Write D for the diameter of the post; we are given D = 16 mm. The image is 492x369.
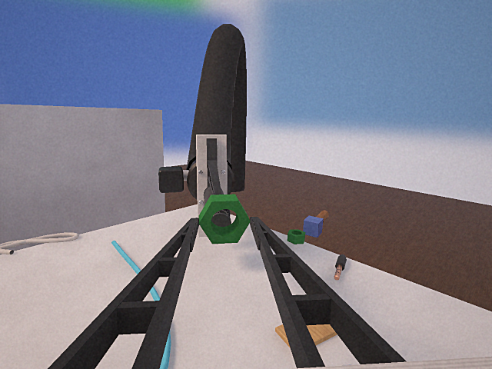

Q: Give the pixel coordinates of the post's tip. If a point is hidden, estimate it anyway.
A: [219, 224]
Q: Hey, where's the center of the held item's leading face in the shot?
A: [223, 214]
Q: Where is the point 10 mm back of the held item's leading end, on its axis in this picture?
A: [224, 220]
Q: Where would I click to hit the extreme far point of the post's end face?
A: [222, 234]
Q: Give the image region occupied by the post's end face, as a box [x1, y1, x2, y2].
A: [208, 213, 230, 235]
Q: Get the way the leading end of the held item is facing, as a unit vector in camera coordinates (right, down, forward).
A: [-0.16, -0.23, 0.96]
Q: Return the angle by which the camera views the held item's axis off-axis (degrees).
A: 21°
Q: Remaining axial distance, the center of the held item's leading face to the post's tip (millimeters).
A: 9.8 mm
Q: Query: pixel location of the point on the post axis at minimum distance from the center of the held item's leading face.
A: [220, 229]
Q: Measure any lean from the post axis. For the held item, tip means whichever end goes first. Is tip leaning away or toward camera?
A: toward
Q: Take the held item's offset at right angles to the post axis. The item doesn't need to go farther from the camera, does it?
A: Yes, it does.
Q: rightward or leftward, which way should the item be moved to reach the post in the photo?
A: leftward
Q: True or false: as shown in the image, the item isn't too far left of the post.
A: True
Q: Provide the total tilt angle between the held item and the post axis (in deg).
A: 4°
